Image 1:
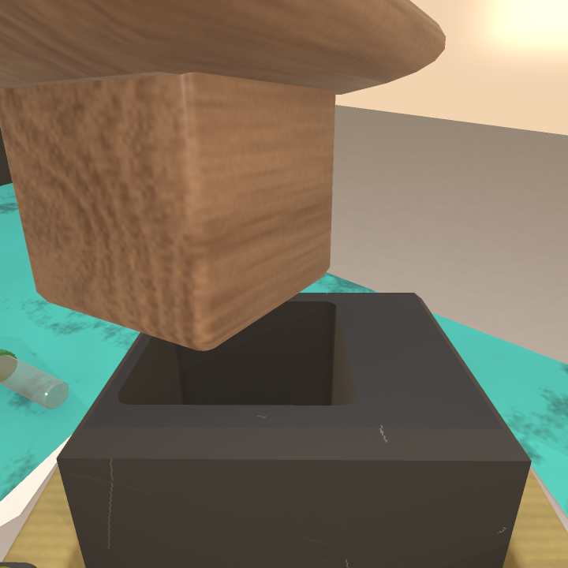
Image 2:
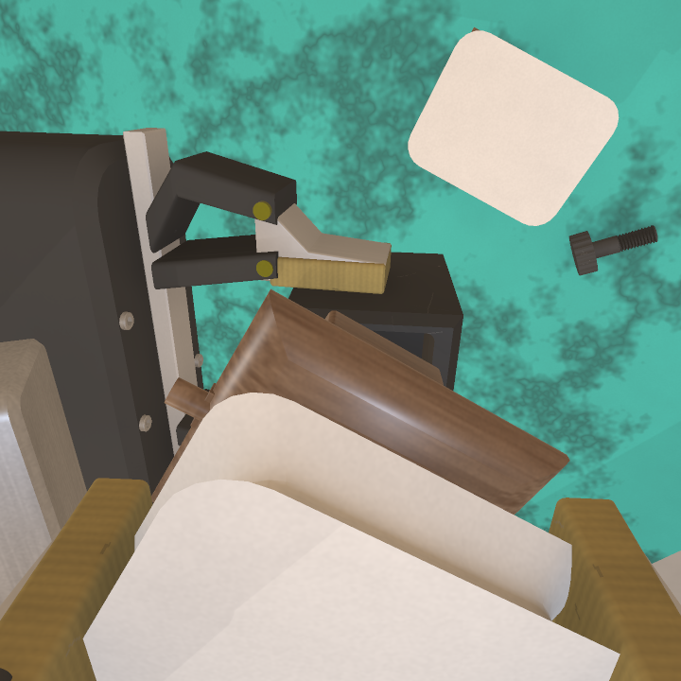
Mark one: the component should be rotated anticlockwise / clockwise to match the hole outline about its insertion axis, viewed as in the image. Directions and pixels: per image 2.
anticlockwise
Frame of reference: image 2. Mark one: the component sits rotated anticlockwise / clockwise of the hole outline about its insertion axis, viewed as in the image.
clockwise
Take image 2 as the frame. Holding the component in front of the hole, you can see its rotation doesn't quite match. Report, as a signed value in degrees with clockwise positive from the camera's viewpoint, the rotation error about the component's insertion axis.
+30 degrees
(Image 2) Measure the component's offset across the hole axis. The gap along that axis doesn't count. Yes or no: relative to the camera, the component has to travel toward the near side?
No
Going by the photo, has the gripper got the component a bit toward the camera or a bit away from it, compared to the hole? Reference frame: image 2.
A bit toward the camera, 6.3 mm.
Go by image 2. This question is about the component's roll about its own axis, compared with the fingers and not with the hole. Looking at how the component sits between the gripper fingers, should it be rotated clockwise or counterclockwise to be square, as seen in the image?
Counterclockwise
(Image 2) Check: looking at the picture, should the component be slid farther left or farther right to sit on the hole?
Farther right
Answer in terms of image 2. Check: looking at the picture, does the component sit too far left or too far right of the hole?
Too far left
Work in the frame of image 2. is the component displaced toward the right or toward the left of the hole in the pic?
toward the left
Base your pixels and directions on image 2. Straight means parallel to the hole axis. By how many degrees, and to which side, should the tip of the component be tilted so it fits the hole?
2° to the right
